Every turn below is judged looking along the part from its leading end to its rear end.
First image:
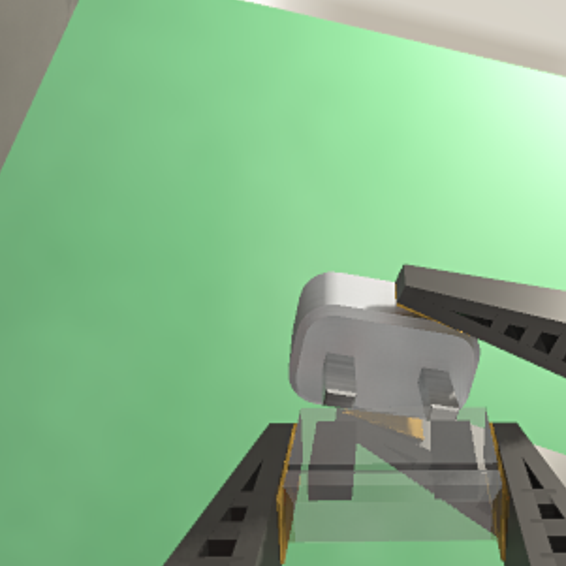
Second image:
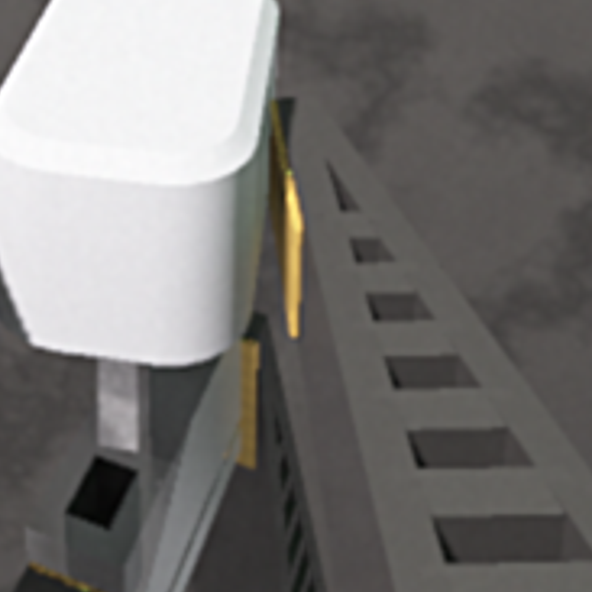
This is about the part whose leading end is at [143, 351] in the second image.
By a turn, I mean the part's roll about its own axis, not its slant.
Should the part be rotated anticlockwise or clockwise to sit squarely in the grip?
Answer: Clockwise
